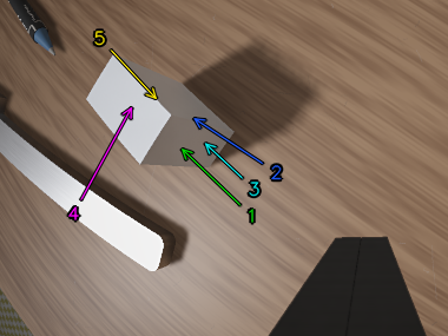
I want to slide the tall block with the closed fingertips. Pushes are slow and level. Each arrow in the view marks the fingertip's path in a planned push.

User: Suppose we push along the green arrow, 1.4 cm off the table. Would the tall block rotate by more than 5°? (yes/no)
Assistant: yes
